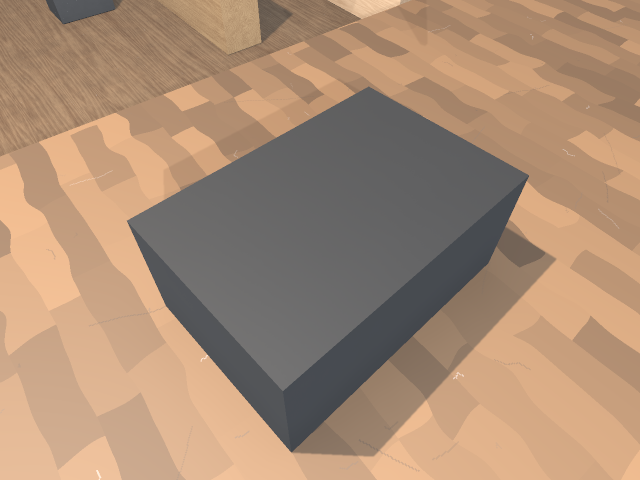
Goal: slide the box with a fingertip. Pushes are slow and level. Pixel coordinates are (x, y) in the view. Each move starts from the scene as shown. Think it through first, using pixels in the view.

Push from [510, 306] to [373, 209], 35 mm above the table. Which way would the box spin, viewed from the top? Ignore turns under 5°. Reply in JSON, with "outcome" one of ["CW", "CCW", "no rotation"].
Center of mass: [335, 245]
Looking along the push, its line passes 40 mm right of the center of mass.
Pushing on the right turns it counterclockwise.
Answer: {"outcome": "CCW"}

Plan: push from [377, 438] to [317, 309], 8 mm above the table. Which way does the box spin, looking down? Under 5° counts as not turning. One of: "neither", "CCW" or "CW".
Center of mass: [335, 245]
Looking along the push, its line passes 18 mm left of the center of mass.
Pushing on the left turns it clockwise.
Answer: CW

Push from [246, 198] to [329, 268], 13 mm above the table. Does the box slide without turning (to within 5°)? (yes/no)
Center of mass: [335, 245]
The line of the push goes through the center of mass.
That leaves almost no lever to turn it.
Answer: yes

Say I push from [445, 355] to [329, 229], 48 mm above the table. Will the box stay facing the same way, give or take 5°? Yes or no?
Center of mass: [335, 245]
The line of the push goes through the center of mass.
That leaves almost no lever to turn it.
Answer: Yes

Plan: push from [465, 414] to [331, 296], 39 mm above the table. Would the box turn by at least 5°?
Center of mass: [335, 245]
Looking along the push, its line passes 26 mm left of the center of mass.
Pushing on the left turns it clockwise.
Answer: Yes.

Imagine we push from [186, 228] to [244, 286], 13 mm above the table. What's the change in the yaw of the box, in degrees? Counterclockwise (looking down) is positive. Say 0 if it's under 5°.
Center of mass: [335, 245]
Looking along the push, its line passes 47 mm right of the center of mass.
Pushing on the right turns it counterclockwise.
Answer: 22
